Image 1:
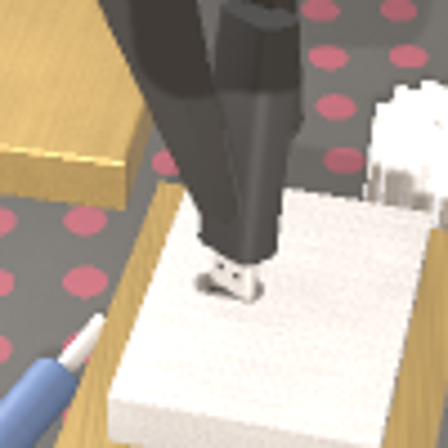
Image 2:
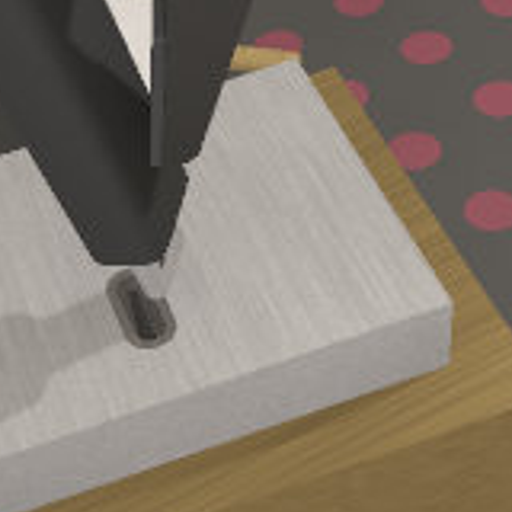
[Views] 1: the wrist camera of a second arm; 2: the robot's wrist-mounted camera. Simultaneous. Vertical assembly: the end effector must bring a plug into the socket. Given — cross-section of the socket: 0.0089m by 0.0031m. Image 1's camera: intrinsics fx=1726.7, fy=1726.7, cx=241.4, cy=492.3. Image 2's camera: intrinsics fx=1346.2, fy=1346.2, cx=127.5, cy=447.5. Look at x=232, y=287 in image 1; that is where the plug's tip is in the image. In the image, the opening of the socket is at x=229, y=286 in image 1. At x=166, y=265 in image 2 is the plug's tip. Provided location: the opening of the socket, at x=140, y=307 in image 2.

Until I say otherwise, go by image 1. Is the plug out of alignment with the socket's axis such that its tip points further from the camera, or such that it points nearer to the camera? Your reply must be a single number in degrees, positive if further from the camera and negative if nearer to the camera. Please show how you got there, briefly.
If it were straight, the plug would be seen about 47° from end-on
It's seen about 59° from end-on
Its top leans 59 - 47 = 12° further from the camera, so its tip points nearer to the camera
Final answer: -12

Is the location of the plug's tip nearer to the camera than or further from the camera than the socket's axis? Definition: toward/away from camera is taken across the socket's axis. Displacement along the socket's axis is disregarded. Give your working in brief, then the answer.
Image 1: tip at x=232, y=287, socket at x=229, y=286
Image 2: tip at x=166, y=265, socket at x=140, y=307
Let g be the gap along the axis, d the offset away from image 1's camera, and s the offset to the right in image 1
s ≈ 0.5 mm
In image 1 it looks -0.1 mm out along the axis: 0.73 g + 0.68 d = -0.1
In image 2 it looks 3.2 mm across the axis (right is positive): -0.94 d - 0.34 s = 3.2
Solving: g = 3.2 mm, d = -3.6 mm
Final answer: nearer

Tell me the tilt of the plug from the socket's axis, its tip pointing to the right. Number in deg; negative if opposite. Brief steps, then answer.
Tip at x=232, y=287
30 mm back along its center line: x=251, y=102
If it were straight, that would be at x=239, y=125
The difference has a component of 10.6 px to the right
At about 7.26 px/mm, that's 10.6 / 7.26 = 1.5 mm
Its top leans asin(1.5 / 30) = 3° that way, so its tip points to the left
Final answer: -3

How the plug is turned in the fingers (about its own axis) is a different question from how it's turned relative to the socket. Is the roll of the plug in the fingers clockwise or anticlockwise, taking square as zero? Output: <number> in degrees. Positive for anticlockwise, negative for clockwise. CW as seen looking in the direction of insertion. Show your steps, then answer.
Across its tip, its midline runs from x=214, y=276 to x=251, y=299
Square in the fingers, that would run from x=209, y=278 to x=256, y=296
So it's rolled about 16° clockwise
Final answer: -16

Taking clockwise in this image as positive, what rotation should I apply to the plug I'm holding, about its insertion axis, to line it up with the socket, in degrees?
-34°

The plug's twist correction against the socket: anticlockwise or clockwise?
The twist correction is anticlockwise.
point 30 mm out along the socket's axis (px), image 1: x=236, y=127
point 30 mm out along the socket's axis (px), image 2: x=86, y=56
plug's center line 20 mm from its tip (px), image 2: x=89, y=120
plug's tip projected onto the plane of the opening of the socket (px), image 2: x=170, y=288
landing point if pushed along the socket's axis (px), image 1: x=232, y=303
